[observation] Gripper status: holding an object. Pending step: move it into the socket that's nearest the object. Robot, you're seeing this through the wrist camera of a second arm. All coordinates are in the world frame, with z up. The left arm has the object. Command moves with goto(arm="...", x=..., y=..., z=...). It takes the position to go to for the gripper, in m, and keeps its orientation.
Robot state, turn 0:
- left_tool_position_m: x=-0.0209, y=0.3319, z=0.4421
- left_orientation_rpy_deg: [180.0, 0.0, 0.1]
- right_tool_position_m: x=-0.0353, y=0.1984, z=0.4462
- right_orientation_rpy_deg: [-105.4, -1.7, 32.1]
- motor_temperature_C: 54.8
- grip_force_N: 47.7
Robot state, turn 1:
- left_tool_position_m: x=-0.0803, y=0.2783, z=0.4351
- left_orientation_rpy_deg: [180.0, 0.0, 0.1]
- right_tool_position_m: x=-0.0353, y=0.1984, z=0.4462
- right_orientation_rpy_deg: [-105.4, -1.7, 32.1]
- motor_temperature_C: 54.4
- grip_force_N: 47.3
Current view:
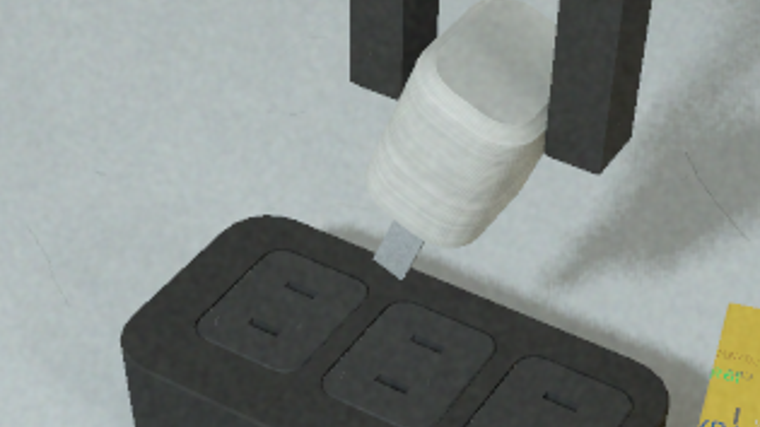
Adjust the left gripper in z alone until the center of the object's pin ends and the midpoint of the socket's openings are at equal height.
goto(arm="left", x=-0.0803, y=0.2783, z=0.4086)

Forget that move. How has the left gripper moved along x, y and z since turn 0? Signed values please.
x=-0.0594, y=-0.0536, z=-0.0070

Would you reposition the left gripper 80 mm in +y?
goto(arm="left", x=-0.0803, y=0.3583, z=0.4351)

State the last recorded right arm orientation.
[-105.4, -1.7, 32.1]
